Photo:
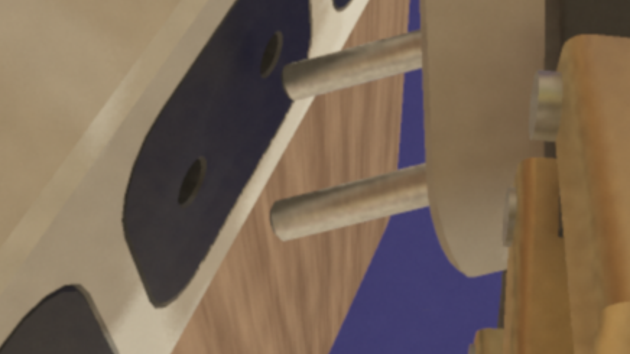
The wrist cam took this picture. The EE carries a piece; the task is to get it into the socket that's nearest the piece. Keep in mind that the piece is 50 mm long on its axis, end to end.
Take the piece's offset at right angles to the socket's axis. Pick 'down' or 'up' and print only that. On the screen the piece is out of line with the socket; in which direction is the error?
down

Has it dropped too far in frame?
Yes

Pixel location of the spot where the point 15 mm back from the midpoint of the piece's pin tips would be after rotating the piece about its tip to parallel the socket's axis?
(409, 191)

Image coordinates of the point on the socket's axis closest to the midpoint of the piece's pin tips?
(293, 135)

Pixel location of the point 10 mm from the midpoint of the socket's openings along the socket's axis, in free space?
(315, 143)

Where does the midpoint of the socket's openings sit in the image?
(234, 115)

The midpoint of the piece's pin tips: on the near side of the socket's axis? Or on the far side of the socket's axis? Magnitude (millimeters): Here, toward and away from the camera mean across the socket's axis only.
2.4 mm to the near side

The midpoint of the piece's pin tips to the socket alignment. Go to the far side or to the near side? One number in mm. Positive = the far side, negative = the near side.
2.4

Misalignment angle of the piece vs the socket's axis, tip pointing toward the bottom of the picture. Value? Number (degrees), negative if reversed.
31

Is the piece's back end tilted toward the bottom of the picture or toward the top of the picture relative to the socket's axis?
up

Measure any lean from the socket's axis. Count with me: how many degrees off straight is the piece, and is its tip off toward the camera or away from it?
11 degrees, away from the camera.

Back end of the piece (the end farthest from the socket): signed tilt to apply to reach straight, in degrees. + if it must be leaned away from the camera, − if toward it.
11°

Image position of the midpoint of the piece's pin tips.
(282, 148)

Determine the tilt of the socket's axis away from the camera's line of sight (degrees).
71

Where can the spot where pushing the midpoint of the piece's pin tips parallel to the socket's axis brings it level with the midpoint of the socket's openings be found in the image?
(221, 128)
